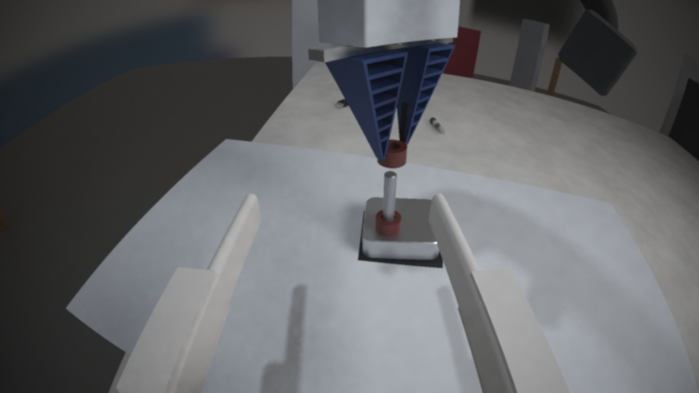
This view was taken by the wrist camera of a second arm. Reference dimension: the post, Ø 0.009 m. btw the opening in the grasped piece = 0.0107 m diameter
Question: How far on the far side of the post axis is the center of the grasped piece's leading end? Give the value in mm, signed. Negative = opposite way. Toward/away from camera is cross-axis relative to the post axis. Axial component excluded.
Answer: +0.3
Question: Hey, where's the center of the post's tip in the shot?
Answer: x=390, y=173
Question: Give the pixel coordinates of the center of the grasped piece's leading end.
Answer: x=391, y=161
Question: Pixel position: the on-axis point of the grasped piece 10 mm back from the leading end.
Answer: x=392, y=148
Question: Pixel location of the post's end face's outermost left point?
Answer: x=385, y=173
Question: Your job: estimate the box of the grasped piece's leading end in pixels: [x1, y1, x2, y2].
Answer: [377, 154, 406, 168]
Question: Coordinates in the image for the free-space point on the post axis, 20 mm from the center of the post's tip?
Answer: x=391, y=148
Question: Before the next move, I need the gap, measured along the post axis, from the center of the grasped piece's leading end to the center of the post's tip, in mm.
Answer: 10.0 mm
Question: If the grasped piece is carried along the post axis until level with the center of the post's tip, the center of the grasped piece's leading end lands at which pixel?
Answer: x=391, y=173
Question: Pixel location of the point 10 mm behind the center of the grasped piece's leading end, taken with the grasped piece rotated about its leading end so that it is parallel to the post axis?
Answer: x=392, y=148
